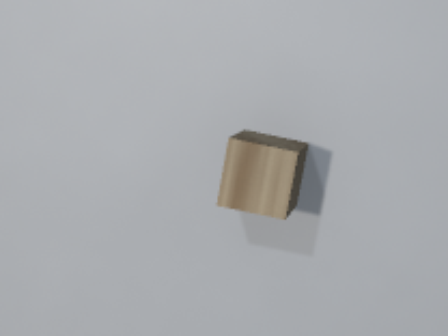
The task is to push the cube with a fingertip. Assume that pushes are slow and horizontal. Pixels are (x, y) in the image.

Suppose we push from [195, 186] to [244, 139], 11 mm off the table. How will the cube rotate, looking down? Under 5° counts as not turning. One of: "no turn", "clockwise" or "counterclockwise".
clockwise
